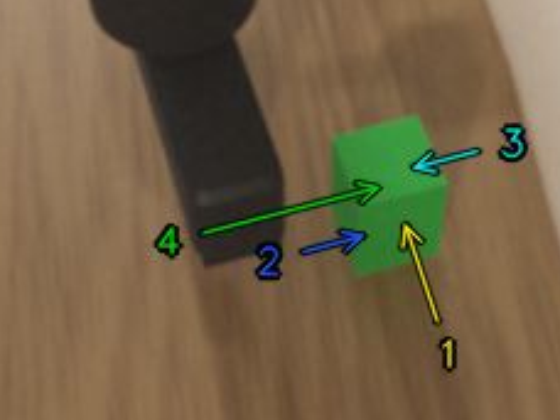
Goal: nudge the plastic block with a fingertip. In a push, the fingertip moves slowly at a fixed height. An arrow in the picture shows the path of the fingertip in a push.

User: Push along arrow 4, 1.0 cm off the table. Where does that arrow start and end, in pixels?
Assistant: From [202, 233] to [377, 187]

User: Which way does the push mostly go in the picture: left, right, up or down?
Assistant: right

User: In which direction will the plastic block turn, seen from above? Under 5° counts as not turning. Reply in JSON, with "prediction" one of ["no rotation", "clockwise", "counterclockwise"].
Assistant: {"prediction": "clockwise"}
